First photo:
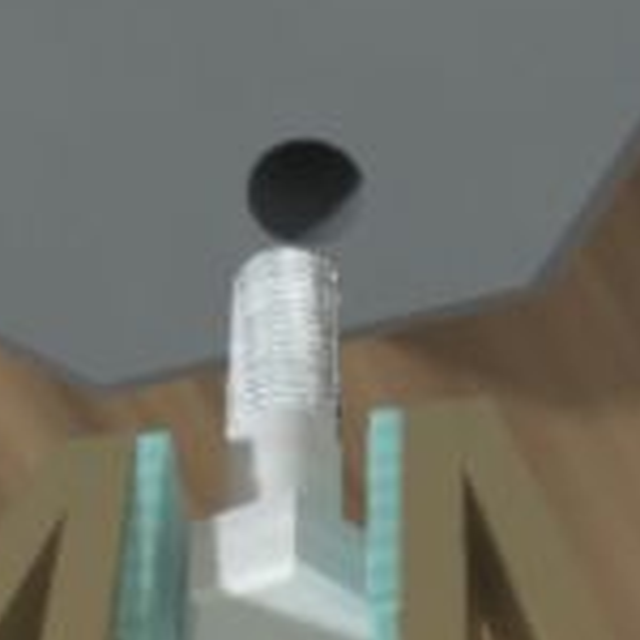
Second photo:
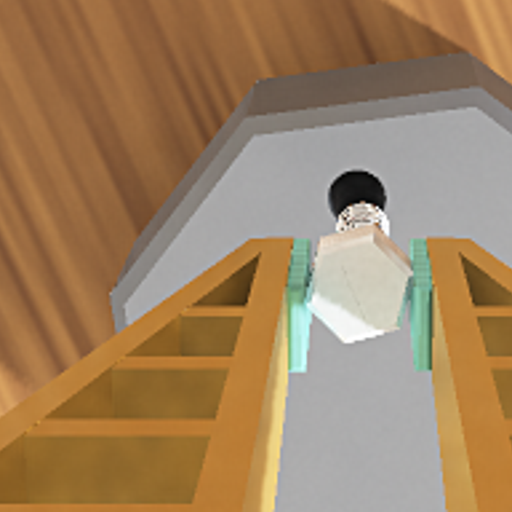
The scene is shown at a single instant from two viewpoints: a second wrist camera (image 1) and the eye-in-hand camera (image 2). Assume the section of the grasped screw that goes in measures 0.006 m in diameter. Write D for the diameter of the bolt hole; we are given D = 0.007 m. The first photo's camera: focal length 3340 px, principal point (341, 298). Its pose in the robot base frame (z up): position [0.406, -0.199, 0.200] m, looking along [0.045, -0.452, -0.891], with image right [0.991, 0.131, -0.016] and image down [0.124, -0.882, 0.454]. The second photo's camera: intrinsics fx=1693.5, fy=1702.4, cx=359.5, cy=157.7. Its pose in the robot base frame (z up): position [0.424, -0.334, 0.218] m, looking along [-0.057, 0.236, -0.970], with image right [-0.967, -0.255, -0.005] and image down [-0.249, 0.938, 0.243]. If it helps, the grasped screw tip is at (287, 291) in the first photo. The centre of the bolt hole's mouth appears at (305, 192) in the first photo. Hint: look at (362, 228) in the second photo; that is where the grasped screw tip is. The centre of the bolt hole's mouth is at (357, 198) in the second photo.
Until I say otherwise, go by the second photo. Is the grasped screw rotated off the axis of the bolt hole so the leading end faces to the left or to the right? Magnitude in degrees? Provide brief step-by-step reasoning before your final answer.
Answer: Leading end at (362, 228)
30 mm back along its center line: (359, 286)
If it were straight, that would be at (361, 318)
The difference has a component of 2.2 px to the left
At about 10.62 px/mm, that's 2.2 / 10.62 = 0.2 mm
Its rear end leans asin(0.2 / 30) = 0° that way
Final answer: 0°
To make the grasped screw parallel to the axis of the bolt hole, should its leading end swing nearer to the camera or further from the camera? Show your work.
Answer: Leading end at (362, 228)
30 mm back along its center line: (359, 286)
If it were straight, that would be at (361, 318)
The difference has a component of 31.7 px nearer to the camera
At about 10.13 px/mm, that's 31.7 / 10.13 = 3.1 mm
Its rear end leans asin(3.1 / 30) = 6° that way, so its leading end points further from the camera
Final answer: Nearer
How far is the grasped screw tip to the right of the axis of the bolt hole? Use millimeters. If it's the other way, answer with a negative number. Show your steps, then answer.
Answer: Leading end at (362, 228), bolt hole at (357, 198)
Gap along the axis ≈ 12.5 mm
Pushed straight in, it lands at (362, 198)
Its miss has a component of 5.9 px to the right
Scale that way ≈ 8.42 px/mm
Offset = 5.9 / 8.42 = 0.7 mm
Final answer: 0.7
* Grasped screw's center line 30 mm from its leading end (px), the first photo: (279, 634)
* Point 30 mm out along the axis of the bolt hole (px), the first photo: (290, 447)
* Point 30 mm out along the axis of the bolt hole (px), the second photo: (355, 277)
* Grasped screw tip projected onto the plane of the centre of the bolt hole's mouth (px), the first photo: (293, 194)
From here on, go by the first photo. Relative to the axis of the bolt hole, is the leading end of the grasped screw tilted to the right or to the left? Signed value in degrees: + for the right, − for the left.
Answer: -1
